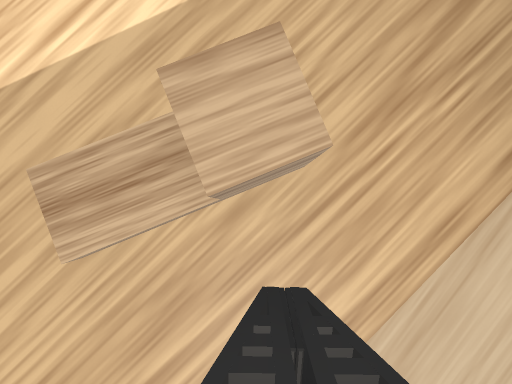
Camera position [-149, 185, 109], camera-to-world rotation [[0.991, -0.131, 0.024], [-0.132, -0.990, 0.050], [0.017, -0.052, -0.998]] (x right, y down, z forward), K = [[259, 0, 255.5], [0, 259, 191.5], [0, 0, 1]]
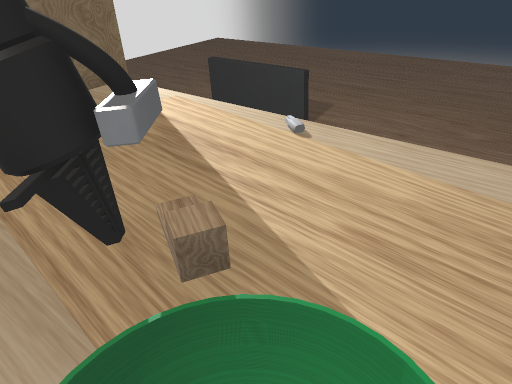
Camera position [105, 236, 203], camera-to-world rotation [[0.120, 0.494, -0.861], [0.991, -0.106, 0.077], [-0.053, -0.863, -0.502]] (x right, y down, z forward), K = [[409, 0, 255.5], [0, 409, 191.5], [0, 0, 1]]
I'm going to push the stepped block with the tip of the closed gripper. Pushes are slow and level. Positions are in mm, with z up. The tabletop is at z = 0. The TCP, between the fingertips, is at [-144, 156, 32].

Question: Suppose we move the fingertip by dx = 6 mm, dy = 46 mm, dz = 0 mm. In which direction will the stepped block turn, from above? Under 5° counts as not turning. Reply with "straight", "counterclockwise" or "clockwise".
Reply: counterclockwise

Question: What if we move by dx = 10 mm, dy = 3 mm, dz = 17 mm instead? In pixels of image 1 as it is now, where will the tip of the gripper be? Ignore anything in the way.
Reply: [335, 311]

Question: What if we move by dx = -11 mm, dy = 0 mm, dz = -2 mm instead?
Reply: [247, 305]

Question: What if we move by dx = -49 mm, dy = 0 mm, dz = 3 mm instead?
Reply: [107, 332]

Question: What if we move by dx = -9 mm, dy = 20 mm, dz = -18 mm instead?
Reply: [244, 232]

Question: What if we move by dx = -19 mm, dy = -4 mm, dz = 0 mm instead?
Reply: [221, 326]

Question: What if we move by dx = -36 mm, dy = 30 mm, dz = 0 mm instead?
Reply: [148, 216]
